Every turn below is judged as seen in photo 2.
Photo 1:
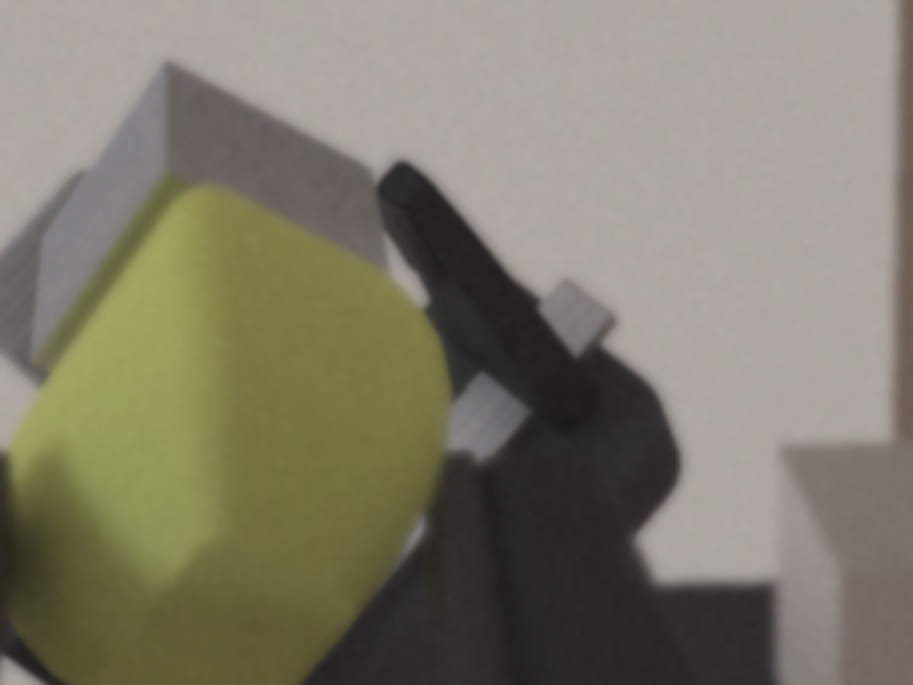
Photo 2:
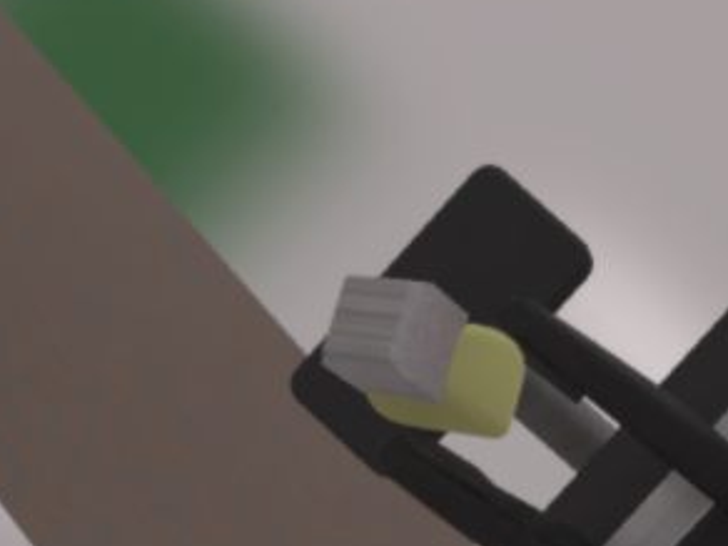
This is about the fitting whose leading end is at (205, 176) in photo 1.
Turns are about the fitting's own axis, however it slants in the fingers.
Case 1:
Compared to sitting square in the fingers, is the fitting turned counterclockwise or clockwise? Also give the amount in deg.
Counterclockwise, 32°
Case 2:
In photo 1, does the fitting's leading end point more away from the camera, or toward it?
Away
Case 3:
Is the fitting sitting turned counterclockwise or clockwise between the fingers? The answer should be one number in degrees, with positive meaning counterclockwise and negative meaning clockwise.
32
